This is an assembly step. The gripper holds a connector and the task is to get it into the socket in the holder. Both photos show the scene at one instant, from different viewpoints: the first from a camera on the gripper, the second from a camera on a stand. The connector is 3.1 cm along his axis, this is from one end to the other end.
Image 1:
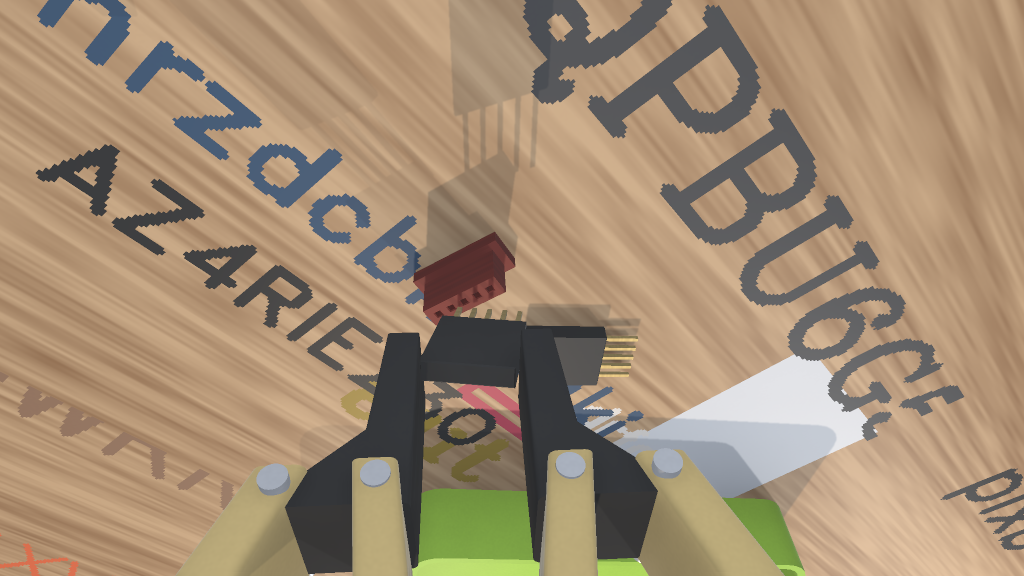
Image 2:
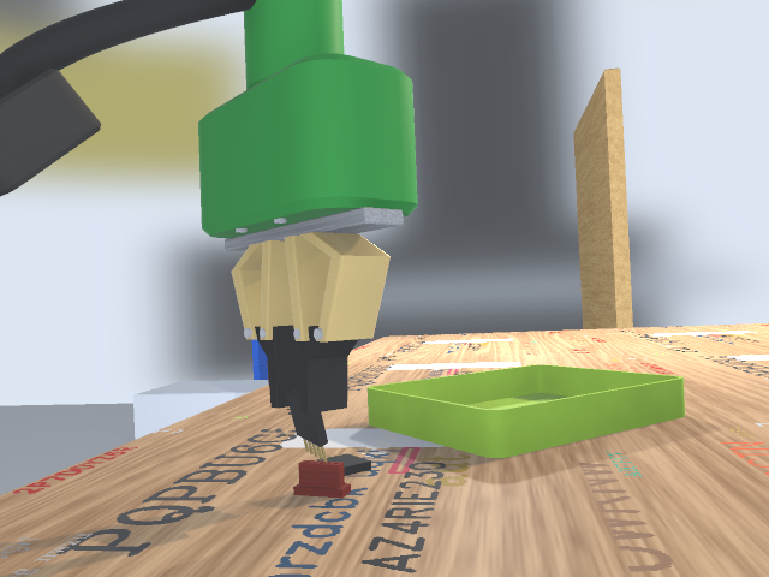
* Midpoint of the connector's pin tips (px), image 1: [489, 311]
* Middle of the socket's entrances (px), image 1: [464, 301]
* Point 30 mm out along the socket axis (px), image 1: [464, 401]
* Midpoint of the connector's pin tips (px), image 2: [316, 456]
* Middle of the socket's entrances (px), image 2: [321, 462]
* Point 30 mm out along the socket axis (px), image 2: [318, 394]
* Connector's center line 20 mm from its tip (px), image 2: [306, 417]
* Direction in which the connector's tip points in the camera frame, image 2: [0.18, 0.93, 0.32]
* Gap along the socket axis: 2 mm
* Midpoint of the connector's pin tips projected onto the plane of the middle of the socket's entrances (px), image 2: [316, 459]
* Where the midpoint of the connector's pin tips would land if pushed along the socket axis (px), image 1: [489, 306]
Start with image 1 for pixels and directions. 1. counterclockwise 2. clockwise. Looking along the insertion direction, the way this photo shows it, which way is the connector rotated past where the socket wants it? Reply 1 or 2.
2
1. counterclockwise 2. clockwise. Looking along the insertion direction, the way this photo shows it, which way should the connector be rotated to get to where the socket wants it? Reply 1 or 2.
1
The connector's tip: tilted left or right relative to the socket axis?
Right
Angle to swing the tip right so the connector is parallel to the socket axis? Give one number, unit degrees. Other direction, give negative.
-10
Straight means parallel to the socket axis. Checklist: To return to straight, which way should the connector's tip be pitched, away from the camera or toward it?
The tip should be pitched 19° toward the camera.
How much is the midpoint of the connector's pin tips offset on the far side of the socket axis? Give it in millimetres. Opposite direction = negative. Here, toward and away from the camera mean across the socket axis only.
+2
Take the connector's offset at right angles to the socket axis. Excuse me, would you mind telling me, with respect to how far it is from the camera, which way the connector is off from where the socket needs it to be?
Too far from the camera
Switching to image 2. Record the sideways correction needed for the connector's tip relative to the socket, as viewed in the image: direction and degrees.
Left, 10°
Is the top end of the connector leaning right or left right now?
Left
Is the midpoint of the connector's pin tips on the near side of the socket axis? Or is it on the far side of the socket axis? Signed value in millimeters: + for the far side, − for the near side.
+6
